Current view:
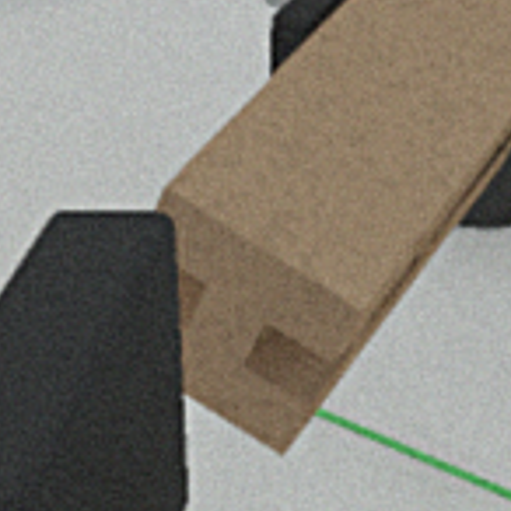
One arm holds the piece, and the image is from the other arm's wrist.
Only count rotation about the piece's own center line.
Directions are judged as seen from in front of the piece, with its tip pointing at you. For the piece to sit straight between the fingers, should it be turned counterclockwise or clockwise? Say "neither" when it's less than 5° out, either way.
counterclockwise

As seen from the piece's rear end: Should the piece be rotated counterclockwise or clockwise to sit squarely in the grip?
clockwise

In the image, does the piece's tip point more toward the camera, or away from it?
toward

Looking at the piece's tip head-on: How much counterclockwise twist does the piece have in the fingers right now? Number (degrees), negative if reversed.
-20

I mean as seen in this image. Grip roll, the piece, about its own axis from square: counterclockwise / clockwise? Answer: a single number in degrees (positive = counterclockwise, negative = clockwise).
-20
